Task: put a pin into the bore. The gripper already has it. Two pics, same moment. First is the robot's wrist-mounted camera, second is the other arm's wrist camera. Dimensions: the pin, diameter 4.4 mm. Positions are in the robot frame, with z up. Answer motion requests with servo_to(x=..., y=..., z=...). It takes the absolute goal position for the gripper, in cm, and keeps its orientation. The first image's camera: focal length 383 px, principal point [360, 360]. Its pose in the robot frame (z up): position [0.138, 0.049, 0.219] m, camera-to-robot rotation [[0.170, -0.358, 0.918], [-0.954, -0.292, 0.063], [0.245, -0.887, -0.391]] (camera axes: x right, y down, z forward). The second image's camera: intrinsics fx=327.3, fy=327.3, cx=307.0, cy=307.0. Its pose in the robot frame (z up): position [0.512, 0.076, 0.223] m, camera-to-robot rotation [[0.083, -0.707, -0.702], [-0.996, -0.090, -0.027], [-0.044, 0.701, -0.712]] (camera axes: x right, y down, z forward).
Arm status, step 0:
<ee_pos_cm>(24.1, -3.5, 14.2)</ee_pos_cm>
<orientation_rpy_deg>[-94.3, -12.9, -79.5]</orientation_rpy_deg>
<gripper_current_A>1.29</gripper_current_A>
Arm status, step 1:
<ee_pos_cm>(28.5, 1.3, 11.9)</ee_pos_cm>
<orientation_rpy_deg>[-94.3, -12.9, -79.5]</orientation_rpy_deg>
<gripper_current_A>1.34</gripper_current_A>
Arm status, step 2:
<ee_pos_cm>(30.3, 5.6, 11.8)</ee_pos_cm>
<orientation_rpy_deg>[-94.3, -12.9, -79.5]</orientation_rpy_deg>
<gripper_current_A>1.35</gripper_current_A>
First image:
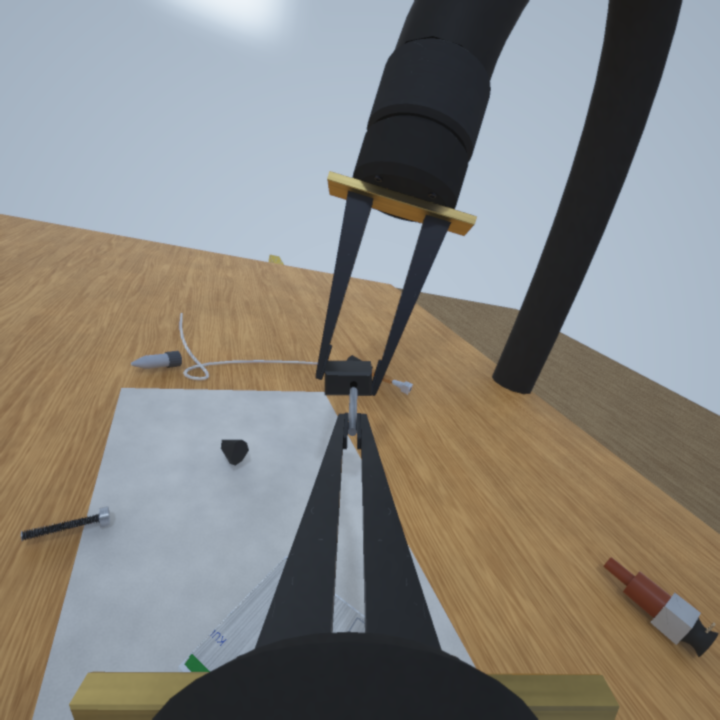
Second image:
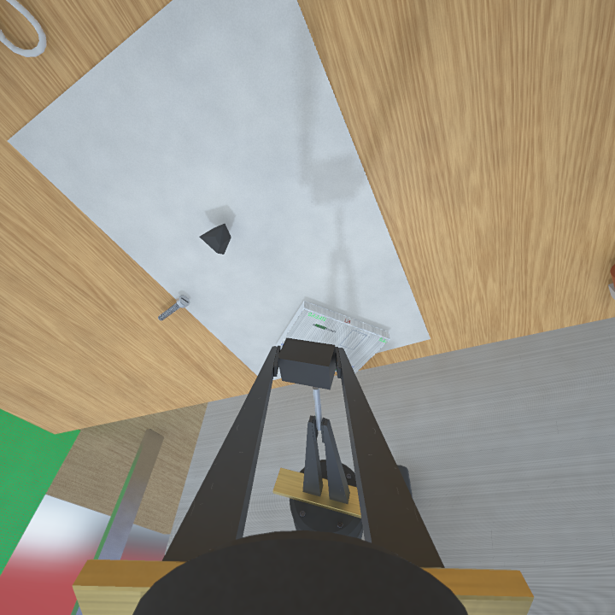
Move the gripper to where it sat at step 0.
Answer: servo_to(x=24.1, y=-3.5, z=14.2)
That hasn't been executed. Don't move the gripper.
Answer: servo_to(x=30.3, y=5.6, z=11.8)
